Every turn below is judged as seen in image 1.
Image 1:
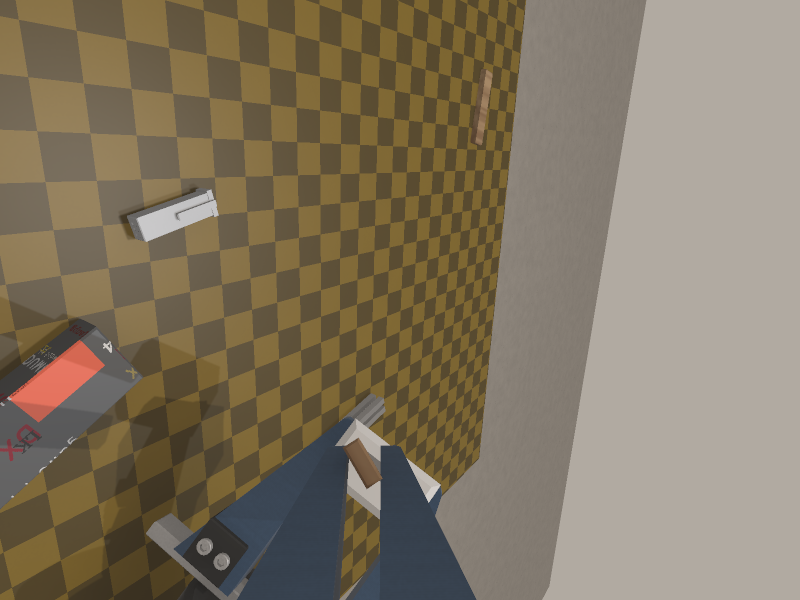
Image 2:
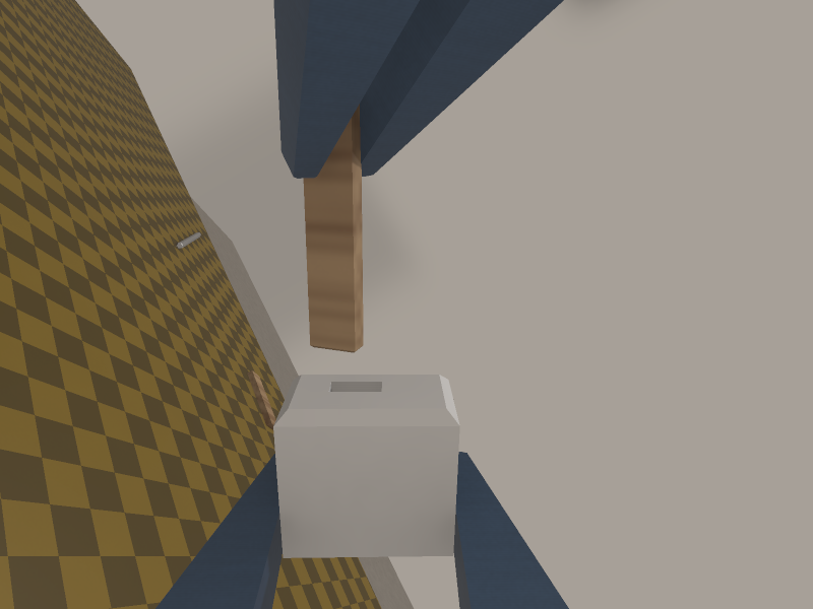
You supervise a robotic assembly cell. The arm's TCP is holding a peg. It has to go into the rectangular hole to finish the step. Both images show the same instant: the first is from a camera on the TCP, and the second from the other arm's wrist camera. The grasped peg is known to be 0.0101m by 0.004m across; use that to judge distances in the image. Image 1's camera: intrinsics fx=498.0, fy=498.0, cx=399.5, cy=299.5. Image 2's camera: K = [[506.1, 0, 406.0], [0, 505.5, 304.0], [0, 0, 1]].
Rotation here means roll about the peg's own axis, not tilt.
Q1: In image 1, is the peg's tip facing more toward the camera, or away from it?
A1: Away
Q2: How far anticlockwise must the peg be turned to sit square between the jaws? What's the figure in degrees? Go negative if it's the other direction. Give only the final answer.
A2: -32
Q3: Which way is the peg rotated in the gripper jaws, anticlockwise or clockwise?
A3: Anticlockwise
